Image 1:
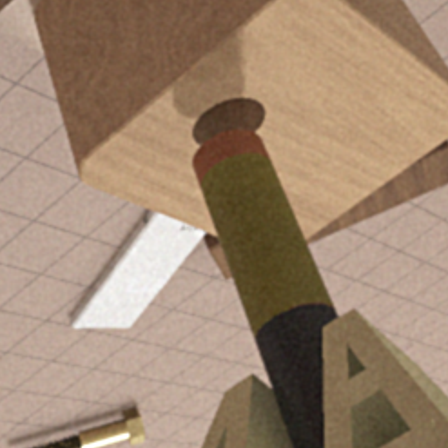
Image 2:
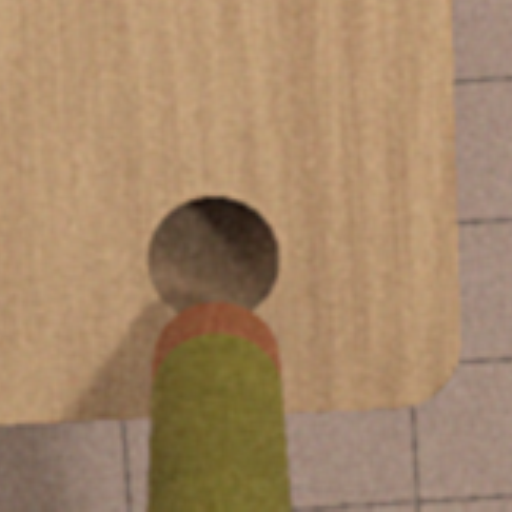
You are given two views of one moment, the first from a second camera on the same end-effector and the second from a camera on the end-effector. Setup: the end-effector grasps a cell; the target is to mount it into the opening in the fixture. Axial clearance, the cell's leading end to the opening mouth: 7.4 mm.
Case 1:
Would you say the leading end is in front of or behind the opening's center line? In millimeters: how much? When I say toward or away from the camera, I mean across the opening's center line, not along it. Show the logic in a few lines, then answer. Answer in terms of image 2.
Image 2: leading end at (216, 358), opening at (213, 259)
Image 1: leading end at (227, 152), opening at (229, 123)
Let g be the gap along the axis, d the offset away from image 2's camera, and s the offset to the right in image 2
s ≈ 0.1 mm
In image 2 it looks 7.5 mm out along the axis: 0.47 g + 0.88 d = 7.5
In image 1 it looks 3.6 mm out along the axis: 0.81 g - 0.53 d + 0.23 s = 3.6
Solving: g = 7.4 mm, d = 4.6 mm
So: 4.6 mm behind
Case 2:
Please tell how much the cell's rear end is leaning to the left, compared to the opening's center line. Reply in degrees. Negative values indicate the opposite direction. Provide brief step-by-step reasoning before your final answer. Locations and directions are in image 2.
Leading end at (216, 358)
10 mm back along its center line: (217, 439)
If it were straight, that would be at (217, 433)
The difference has a component of 0.2 px to the right
At about 13.12 px/mm, that's 0.2 / 13.12 = 0.0 mm
Its rear end leans asin(0.0 / 10) = 0° that way
So: 0
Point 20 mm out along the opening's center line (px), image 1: (277, 234)
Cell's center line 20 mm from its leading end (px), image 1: (274, 272)
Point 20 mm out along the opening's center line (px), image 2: (216, 397)
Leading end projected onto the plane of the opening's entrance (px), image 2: (215, 309)
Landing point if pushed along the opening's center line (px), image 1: (210, 113)
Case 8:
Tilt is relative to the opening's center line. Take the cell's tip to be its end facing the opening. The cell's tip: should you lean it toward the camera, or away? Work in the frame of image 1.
toward
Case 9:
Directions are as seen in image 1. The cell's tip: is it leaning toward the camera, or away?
away
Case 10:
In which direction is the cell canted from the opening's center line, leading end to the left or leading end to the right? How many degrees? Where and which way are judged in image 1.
1 degree right
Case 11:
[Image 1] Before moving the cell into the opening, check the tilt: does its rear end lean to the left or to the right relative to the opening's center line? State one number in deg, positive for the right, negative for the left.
-1
